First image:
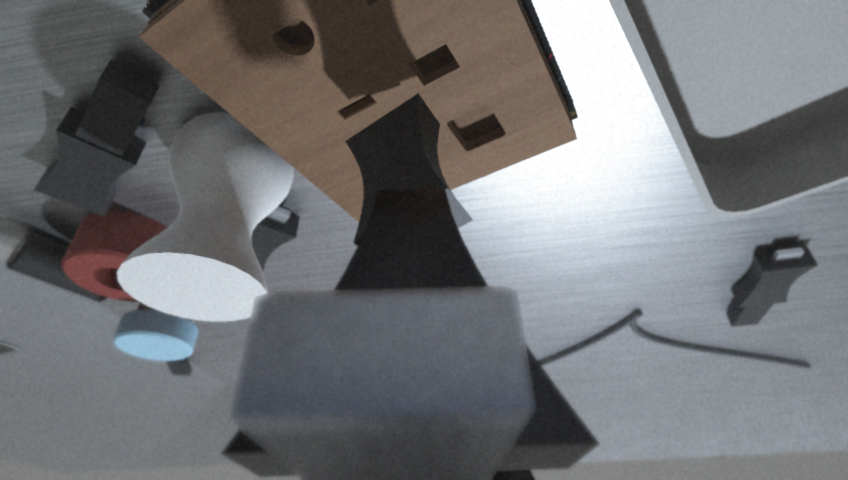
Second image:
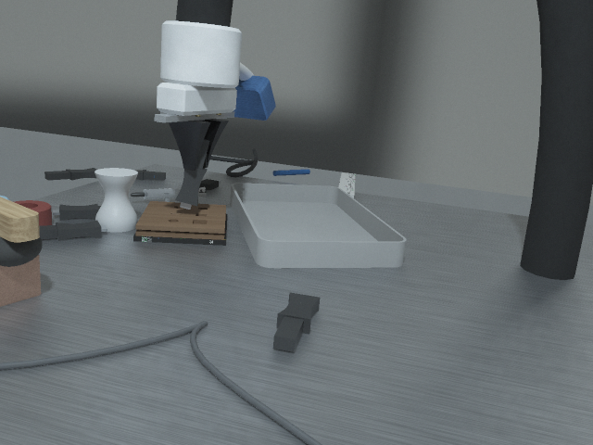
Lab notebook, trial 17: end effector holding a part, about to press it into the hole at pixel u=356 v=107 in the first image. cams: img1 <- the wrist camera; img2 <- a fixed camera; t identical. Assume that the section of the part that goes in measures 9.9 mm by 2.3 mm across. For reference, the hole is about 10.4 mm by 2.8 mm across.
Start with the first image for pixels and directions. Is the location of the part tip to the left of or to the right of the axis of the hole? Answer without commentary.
Right

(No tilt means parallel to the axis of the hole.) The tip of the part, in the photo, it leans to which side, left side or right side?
left

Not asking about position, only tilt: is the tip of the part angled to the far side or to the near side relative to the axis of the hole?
Far side

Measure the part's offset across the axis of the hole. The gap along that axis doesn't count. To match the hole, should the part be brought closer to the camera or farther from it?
Farther

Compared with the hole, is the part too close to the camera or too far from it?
Too close

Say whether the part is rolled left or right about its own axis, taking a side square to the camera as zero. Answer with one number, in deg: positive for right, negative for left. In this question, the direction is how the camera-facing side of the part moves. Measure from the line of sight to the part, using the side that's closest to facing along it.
-24

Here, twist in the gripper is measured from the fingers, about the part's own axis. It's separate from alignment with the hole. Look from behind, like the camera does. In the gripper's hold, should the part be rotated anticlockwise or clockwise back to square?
It should be rotated clockwise by 30 degrees.

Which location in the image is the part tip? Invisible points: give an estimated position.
(390, 119)

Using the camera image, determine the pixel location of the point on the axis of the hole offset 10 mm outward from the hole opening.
(353, 133)

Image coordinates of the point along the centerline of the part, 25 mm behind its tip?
(403, 181)

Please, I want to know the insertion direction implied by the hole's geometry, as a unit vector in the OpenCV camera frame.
[-0.01, -0.82, 0.58]

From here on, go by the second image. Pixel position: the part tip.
(185, 208)

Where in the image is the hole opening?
(176, 213)

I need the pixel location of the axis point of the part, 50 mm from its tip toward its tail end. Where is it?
(198, 157)

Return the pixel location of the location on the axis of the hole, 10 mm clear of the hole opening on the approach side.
(176, 203)

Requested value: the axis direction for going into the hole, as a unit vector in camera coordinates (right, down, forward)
[-0.09, 0.96, 0.27]

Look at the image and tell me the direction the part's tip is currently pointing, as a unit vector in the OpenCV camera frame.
[-0.28, 0.94, 0.19]

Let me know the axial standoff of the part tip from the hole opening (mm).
6.8 mm

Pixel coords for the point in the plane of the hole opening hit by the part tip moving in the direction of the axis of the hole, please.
(184, 215)

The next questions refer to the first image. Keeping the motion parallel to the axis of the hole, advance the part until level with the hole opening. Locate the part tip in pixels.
(390, 102)
